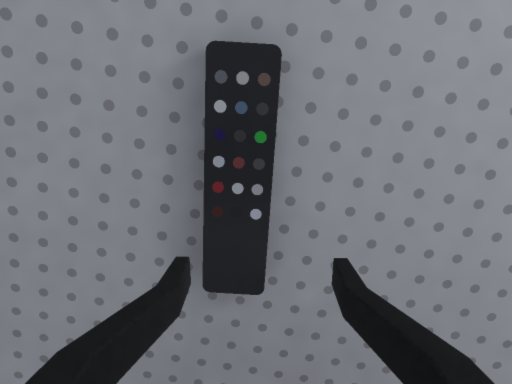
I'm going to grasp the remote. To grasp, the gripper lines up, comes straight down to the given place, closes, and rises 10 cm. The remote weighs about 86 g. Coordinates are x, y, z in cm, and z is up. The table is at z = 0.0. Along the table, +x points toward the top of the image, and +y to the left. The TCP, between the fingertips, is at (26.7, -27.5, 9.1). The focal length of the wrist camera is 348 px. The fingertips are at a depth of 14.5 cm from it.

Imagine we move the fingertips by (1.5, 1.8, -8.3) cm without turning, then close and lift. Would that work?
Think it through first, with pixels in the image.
Open fingertips: (186, 181) and (279, 182)
Their height above the table: 0.9 cm
Way in: clear.
The fingers overlap it by 0.8 cm from their tips.
Width at the pads: 4.1 cm
Once gripped, the pads press on it head-on.
Weight: about 86 g
Center of mass: (238, 178), 0.3 cm horizontally from the middle of where it's gripped
The pads can hold that.
Answer: Yes
